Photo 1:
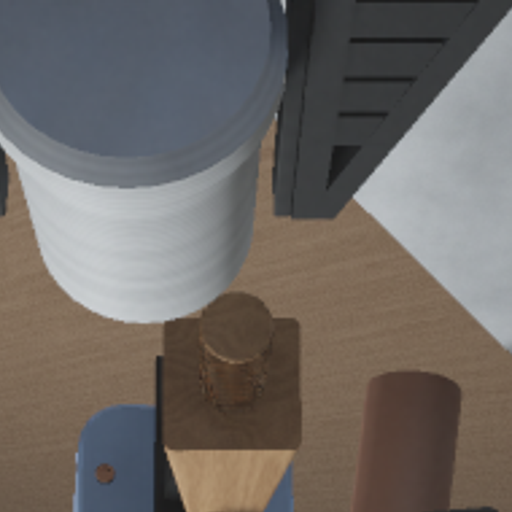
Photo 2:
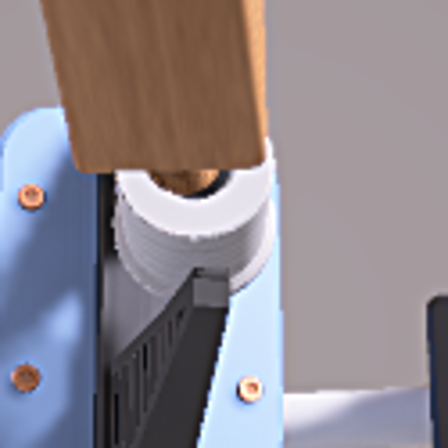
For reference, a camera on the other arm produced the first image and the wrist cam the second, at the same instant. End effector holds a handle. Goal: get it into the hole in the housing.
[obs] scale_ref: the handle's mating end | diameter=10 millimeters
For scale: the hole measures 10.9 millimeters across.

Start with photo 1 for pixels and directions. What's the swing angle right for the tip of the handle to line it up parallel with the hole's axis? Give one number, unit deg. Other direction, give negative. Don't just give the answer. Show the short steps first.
Tip at x=236, y=325
50 mm back along its center line: x=227, y=441
If it were straight, that would be at x=226, y=455
The difference has a component of 1.3 px right
At about 5.65 px/mm, that's 1.3 / 5.65 = 0.2 mm
Its tail end leans asin(0.2 / 50) = 0° that way
Final answer: 0

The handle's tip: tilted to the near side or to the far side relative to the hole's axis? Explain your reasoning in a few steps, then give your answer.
Tip at x=236, y=325
50 mm back along its center line: x=227, y=441
If it were straight, that would be at x=226, y=455
The difference has a component of 13.9 px to the far side
At about 5.41 px/mm, that's 13.9 / 5.41 = 2.6 mm
Its tail end leans asin(2.6 / 50) = 3° that way, so its tip points to the near side
Final answer: near side

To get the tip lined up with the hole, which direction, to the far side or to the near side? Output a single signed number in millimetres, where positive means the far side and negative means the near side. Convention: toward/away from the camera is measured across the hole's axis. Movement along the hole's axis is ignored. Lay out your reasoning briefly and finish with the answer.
Photo 1: tip at x=236, y=325, hole at x=145, y=223
Photo 2: tip at x=182, y=158, hole at x=193, y=162
Let g be the gap along the axis, d the offset away from photo 1's camera, and s the offset to the right in photo 1
s ≈ 10.5 mm
In photo 1 it looks 13.2 mm out along the axis: 0.52 g - 0.85 d + 0.07 s = 13.2
In photo 2 it looks -1.4 mm across the axis (right is positive): -1.0 d - 0.02 s = -1.4
Solving: g = 25.9 mm, d = 1.2 mm
Final answer: -1.2

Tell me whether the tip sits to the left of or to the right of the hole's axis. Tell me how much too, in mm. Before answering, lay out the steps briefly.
Tip at x=236, y=325, hole at x=145, y=223
Gap along the axis ≈ 26.0 mm
Pushed straight in, it lands at x=244, y=211
Its miss has a component of 99.8 px right
Scale that way ≈ 9.49 px/mm
Offset = 99.8 / 9.49 = 10.5 mm
Final answer: right, 10.5 mm
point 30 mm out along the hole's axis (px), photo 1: x=156, y=348
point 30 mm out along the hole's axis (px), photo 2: x=192, y=64
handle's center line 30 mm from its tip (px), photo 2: x=163, y=42
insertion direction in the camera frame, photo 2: [-0.02, 0.28, 0.96]
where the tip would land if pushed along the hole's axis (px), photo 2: x=185, y=232

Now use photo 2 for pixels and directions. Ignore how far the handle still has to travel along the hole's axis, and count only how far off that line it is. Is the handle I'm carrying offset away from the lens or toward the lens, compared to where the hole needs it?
It's offset toward the lens.
